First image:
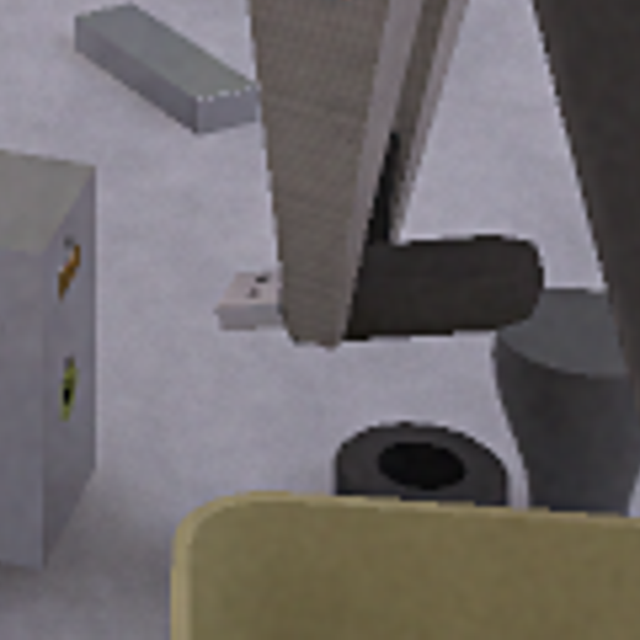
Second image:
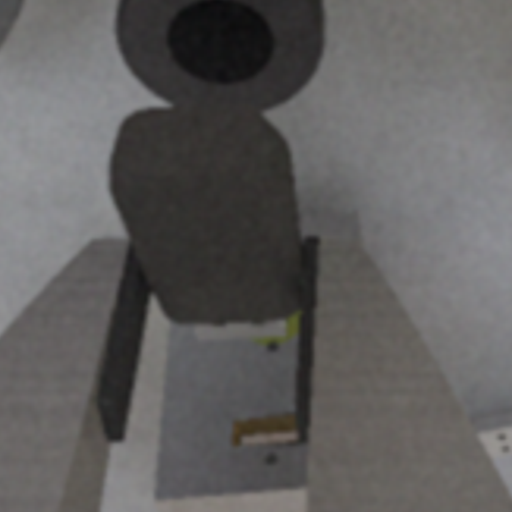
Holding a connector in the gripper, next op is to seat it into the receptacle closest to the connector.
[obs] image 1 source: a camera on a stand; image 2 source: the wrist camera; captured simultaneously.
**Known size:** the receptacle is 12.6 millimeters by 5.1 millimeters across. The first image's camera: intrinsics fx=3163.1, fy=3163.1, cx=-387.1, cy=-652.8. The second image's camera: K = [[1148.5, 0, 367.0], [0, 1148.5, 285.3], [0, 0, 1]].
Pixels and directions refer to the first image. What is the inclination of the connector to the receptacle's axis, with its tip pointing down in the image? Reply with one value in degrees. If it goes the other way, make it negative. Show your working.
Tip at (229, 301)
30 mm back along its center line: (407, 288)
If it were straight, that would be at (417, 335)
The difference has a component of 43.7 px up in the image
At about 6.57 px/mm, that's 43.7 / 6.57 = 6.7 mm
Its rear end leans asin(6.7 / 30) = 13° that way, so its tip points down in the image
Final answer: 13

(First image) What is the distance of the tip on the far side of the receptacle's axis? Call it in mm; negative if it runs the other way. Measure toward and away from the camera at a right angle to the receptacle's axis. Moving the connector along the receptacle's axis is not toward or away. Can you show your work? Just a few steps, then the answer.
The first image: tip at (229, 301), receptacle at (68, 272)
The second image: tip at (242, 323), receptacle at (271, 430)
Let g be the gap along the axis, d the offset away from the first image's camera, and s the offset downward in the first image
s ≈ 0.1 mm
In the first image it looks 26.1 mm out along the axis: 0.97 g + 0.24 d = 26.1
In the second image it looks 0.0 mm across the axis (right is positive): -0.73 d + 0.68 s = 0.0
Solving: g = 26.9 mm, d = 0.1 mm
Final answer: 0.1

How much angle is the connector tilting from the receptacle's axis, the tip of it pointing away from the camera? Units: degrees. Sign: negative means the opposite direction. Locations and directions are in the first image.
12
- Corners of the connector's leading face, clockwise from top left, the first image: (236, 271), (244, 297), (222, 332), (214, 306)
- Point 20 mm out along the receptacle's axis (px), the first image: (187, 293)
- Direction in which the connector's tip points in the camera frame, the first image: [-0.83, 0.22, 0.51]
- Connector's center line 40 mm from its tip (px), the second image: (205, 186)
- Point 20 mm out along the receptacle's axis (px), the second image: (250, 353)
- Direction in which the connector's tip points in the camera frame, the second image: [0.00, 0.39, 0.92]
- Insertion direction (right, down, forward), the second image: [0.09, 0.64, 0.76]
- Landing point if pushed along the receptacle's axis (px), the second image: (271, 429)
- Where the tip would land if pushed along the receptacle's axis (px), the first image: (68, 273)
